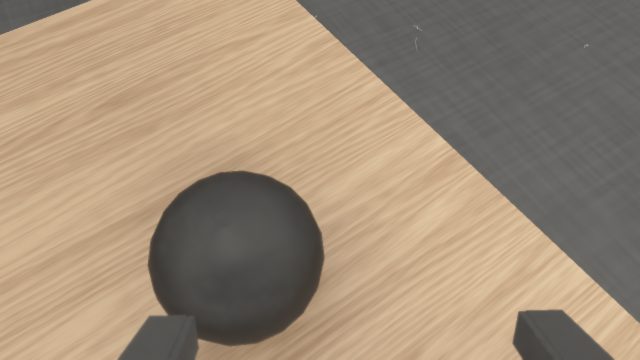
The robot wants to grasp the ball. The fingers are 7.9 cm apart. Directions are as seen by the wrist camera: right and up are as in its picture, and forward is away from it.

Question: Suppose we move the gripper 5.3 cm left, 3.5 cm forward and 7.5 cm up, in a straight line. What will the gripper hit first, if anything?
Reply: Nothing
